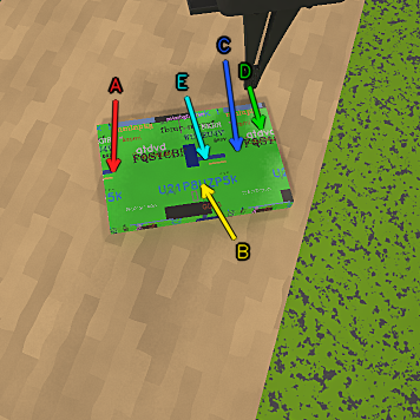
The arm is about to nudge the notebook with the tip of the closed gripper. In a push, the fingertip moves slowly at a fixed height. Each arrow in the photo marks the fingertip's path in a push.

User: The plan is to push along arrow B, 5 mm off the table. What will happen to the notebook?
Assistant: It slides along with almost no turn.
